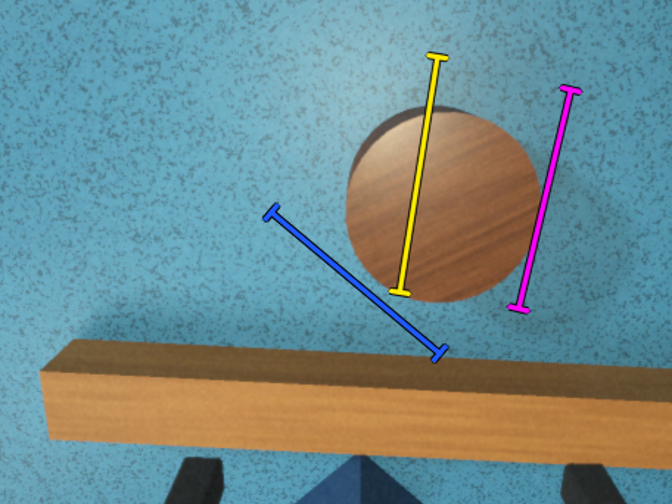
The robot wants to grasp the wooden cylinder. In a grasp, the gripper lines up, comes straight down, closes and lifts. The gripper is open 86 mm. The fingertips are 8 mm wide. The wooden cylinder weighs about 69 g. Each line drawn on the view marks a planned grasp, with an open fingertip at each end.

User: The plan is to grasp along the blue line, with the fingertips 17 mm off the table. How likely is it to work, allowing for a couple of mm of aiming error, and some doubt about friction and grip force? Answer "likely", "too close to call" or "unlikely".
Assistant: unlikely
